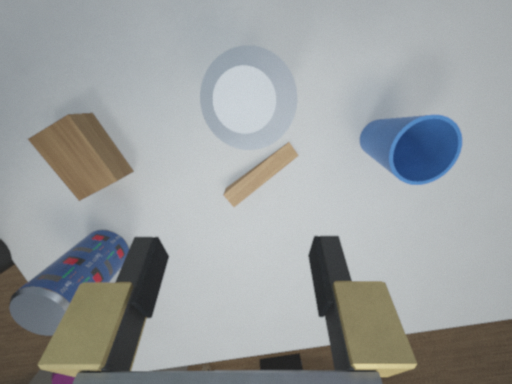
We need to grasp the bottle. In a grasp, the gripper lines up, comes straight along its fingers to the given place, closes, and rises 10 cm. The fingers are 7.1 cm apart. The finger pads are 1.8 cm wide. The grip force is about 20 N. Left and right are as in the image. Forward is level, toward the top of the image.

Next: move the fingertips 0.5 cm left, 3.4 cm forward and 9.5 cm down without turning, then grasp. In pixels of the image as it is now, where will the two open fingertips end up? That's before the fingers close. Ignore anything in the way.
(195, 143) and (283, 142)

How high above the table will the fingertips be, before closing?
10.9 cm

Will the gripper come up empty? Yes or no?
Yes
